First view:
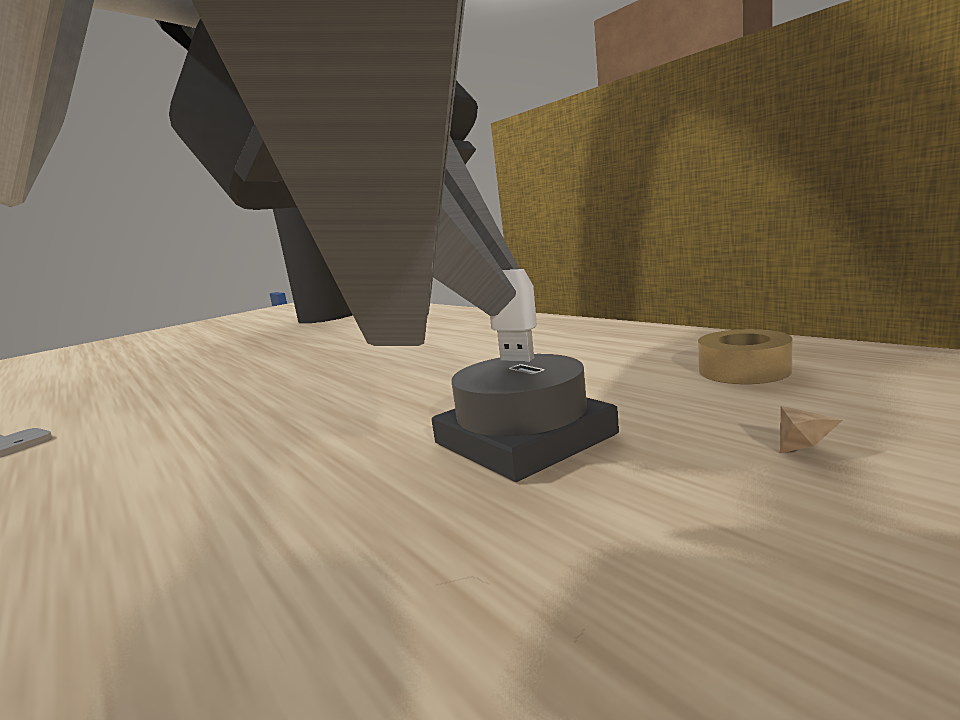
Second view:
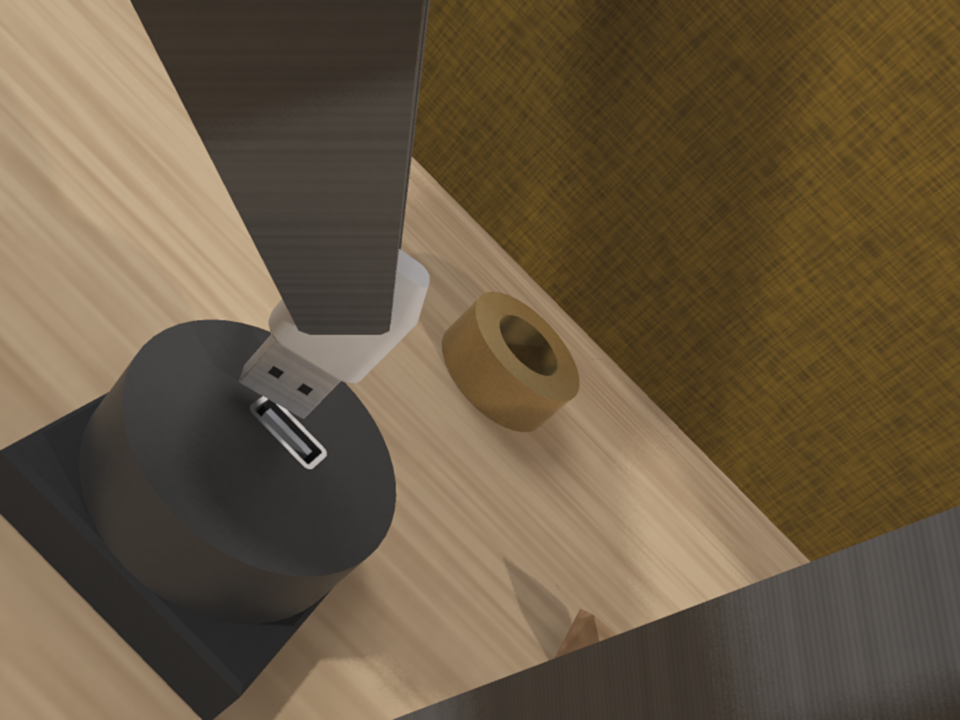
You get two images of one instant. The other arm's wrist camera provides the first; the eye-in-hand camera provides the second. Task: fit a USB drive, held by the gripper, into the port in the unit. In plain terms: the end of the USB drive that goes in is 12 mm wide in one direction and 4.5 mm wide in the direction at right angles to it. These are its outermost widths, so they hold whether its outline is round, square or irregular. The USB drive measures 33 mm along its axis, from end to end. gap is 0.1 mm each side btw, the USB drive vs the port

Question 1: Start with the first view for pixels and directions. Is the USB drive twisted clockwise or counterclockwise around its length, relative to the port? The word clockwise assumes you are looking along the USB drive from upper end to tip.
Counterclockwise
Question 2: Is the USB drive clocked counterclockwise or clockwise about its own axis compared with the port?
Counterclockwise
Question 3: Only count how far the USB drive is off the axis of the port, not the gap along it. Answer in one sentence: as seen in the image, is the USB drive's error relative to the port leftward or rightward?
Its error is leftward.
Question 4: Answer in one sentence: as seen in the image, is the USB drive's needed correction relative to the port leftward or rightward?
Its needed correction is rightward.
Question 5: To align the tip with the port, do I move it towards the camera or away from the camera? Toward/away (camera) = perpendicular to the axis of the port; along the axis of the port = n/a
Towards
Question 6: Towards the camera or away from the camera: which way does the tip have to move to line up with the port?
Towards
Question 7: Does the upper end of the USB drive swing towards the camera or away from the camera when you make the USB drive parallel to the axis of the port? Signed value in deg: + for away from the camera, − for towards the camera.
1
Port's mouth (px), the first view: [526, 369]
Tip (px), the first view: [517, 359]
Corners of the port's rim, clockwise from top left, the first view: [510, 368], [520, 365], [542, 369], [532, 373]
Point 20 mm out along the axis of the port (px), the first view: [520, 314]
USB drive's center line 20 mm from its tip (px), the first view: [511, 306]
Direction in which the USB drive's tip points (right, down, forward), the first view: [0.12, 0.96, 0.26]
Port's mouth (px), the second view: [288, 431]
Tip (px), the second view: [273, 392]
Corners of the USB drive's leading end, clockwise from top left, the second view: [244, 364], [308, 401], [303, 420], [237, 382]
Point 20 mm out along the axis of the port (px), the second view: [359, 355]
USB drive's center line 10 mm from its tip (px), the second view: [308, 355]
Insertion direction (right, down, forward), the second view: [-0.63, 0.60, 0.49]
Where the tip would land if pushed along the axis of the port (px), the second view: [266, 401]
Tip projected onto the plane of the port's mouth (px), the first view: [518, 365]
